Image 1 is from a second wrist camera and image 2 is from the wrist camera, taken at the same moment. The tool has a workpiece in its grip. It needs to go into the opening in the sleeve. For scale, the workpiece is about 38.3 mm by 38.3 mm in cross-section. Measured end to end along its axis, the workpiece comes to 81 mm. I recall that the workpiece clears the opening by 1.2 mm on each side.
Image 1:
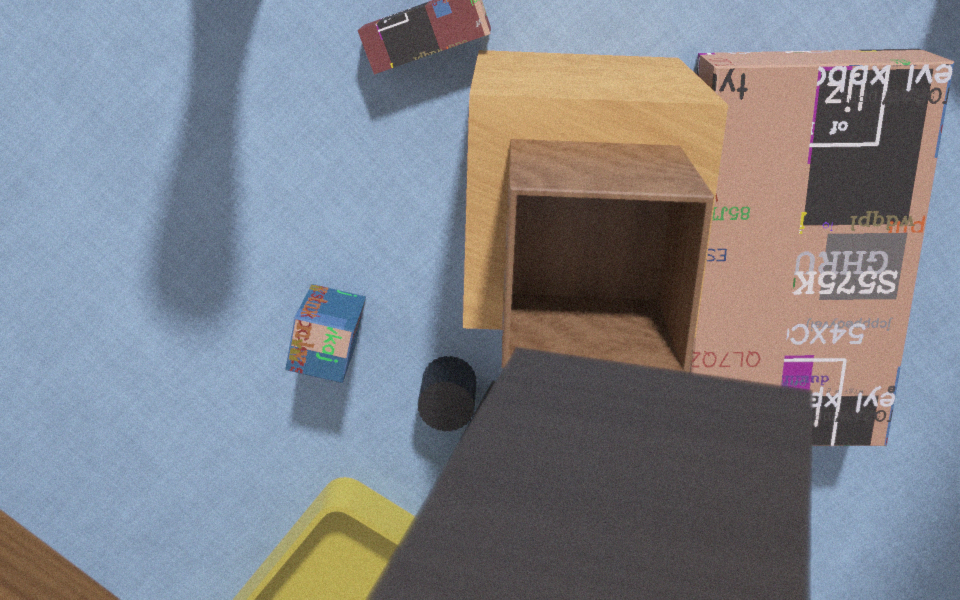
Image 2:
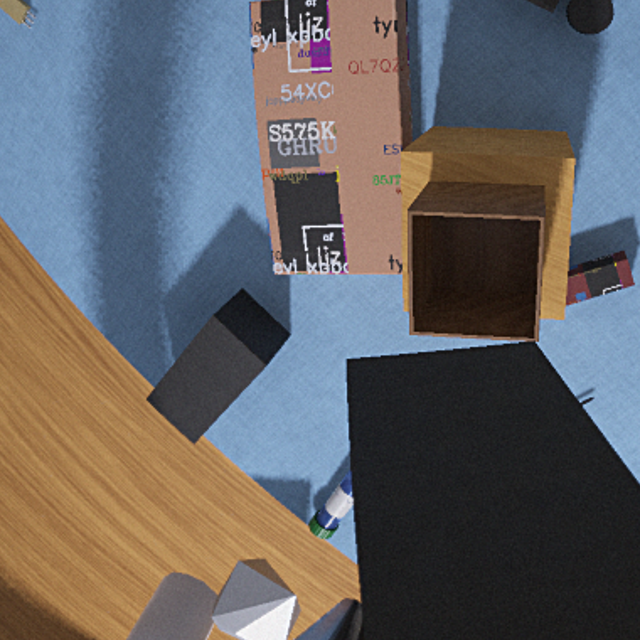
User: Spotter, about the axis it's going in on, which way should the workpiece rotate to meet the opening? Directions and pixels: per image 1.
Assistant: Clockwise
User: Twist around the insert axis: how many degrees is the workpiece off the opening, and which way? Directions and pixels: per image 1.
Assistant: 2°, counterclockwise
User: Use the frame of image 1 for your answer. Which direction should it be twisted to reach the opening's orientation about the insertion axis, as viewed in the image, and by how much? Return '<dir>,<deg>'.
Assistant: clockwise,2
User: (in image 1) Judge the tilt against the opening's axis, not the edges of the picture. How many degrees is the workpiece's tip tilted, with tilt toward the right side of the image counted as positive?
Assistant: 17°
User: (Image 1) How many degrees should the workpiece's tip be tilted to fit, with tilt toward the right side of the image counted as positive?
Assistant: -17°
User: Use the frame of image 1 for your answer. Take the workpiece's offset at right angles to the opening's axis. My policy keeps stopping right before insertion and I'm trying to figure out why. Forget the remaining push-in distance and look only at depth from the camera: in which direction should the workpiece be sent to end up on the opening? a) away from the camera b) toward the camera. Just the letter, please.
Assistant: a
